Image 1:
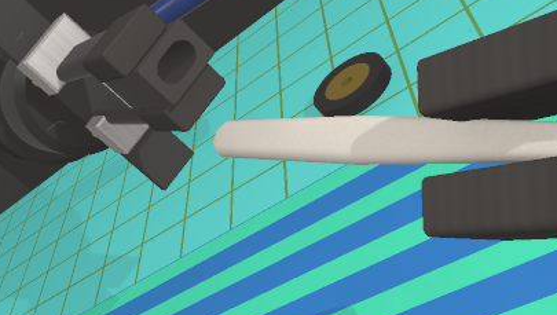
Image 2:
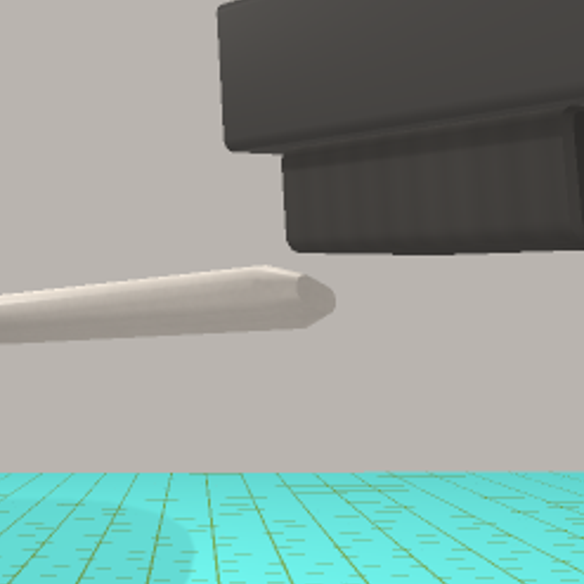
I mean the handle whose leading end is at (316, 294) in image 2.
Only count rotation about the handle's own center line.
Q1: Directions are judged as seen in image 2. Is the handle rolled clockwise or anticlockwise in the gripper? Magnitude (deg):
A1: anticlockwise, 12 degrees
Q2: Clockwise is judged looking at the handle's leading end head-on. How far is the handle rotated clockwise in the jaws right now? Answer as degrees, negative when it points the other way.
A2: -12
